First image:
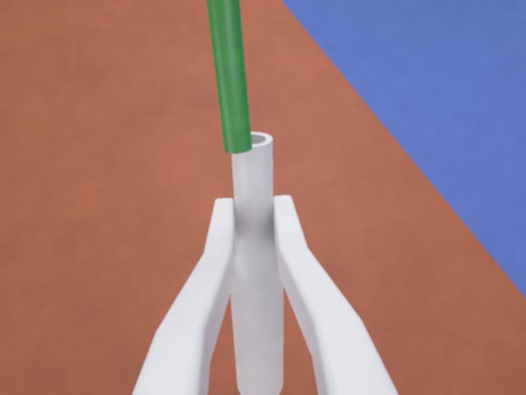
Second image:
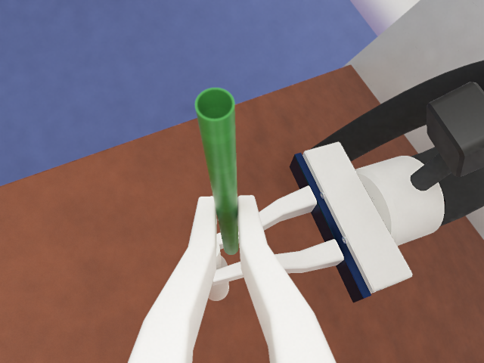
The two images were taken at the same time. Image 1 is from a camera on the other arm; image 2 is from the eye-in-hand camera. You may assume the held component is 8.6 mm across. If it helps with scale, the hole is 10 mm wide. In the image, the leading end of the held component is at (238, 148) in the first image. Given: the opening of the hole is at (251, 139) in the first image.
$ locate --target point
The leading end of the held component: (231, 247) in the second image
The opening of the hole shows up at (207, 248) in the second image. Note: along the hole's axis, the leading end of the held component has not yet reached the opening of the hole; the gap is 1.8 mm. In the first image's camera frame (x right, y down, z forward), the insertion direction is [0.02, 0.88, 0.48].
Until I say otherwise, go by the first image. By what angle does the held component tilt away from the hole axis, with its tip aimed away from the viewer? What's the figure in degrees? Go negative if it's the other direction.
-2
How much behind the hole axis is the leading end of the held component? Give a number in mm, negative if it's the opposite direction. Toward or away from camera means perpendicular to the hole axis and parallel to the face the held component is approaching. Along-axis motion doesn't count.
-12.8
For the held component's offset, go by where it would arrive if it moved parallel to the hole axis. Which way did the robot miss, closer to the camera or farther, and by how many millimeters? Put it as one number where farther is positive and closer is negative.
-12.8 mm
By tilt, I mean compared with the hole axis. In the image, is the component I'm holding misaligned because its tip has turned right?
Yes
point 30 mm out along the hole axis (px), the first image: (248, 44)
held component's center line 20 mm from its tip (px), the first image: (231, 81)
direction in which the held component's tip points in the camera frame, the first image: [0.07, 0.89, 0.44]
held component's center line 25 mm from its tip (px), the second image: (229, 236)
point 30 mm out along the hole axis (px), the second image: (203, 232)
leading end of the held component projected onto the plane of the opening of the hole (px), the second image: (231, 248)
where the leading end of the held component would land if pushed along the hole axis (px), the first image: (238, 154)
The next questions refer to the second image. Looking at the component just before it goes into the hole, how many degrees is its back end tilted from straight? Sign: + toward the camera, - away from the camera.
+3°
